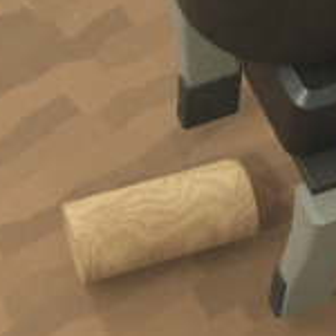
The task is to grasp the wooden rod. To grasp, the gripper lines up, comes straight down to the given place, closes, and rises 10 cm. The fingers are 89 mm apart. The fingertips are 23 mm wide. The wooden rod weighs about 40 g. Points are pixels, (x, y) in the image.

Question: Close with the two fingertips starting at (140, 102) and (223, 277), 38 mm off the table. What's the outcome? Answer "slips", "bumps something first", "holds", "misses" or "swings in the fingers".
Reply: misses
